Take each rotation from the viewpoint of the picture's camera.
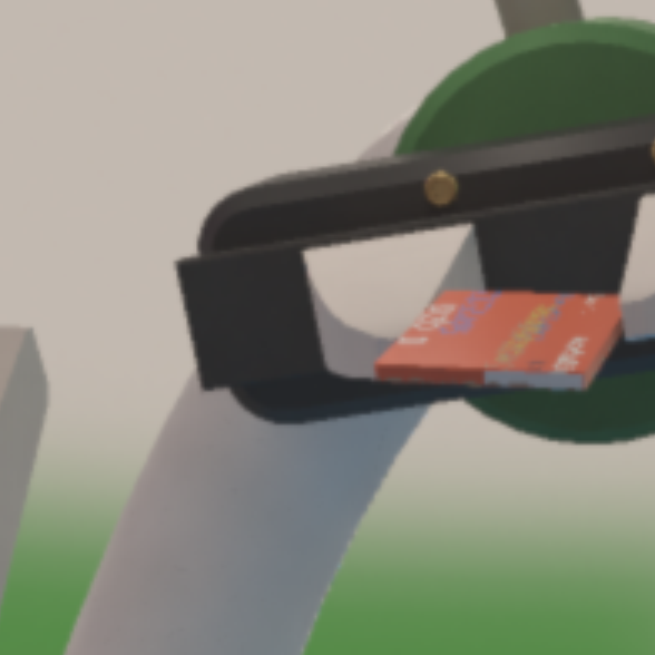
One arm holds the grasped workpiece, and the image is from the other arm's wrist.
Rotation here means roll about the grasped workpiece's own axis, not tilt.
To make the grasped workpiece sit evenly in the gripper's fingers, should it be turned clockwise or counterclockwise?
counterclockwise
